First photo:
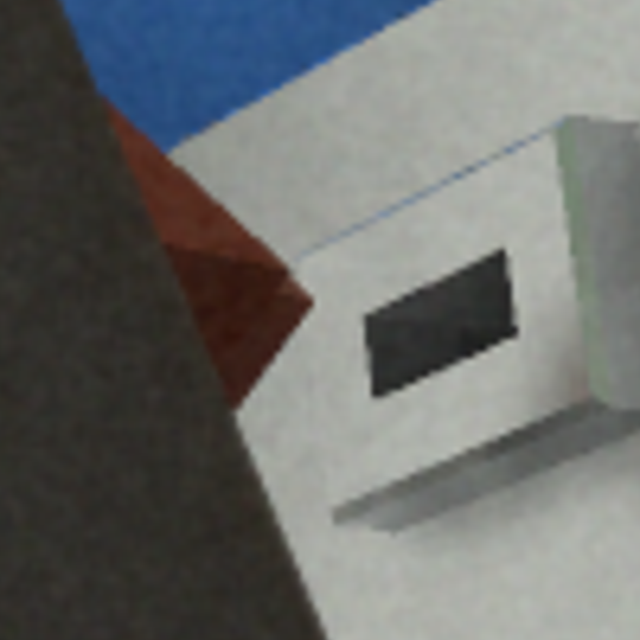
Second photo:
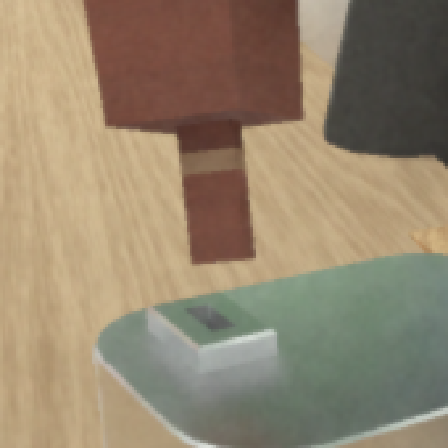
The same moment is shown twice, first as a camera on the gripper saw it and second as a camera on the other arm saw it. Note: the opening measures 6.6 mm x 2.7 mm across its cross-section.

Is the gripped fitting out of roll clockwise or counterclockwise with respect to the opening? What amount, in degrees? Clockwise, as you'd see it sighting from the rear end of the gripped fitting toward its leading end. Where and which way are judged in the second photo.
counterclockwise, 37 degrees
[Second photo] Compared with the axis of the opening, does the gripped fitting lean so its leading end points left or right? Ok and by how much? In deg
right, 3 degrees
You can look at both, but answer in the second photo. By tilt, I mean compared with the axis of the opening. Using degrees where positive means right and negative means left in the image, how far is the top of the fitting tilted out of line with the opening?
-3°
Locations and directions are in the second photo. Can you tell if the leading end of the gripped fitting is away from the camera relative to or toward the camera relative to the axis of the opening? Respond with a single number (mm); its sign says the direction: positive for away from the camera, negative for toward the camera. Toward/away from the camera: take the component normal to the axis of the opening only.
-1
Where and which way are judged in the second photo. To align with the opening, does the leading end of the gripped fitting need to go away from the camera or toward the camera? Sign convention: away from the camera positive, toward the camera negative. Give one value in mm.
1
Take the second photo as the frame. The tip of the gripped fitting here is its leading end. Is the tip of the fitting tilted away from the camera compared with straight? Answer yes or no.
no
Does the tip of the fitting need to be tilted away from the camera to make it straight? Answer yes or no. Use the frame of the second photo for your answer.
yes
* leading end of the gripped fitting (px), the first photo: [233, 360]
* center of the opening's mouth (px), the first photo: [438, 325]
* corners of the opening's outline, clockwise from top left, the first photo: [362, 316], [505, 246], [518, 335], [373, 401]
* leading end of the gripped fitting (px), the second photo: [223, 262]
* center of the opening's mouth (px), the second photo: [210, 317]
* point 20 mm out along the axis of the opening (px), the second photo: [198, 126]
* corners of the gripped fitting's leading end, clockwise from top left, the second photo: [191, 264], [245, 259], [256, 259], [202, 264]
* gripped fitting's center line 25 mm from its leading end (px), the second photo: [195, 6]
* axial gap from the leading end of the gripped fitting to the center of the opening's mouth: 6 mm
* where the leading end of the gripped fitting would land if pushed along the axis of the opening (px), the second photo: [226, 320]
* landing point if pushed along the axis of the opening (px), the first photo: [408, 377]
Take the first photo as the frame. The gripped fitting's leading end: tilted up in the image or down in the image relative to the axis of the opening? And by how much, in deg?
down, 2 degrees
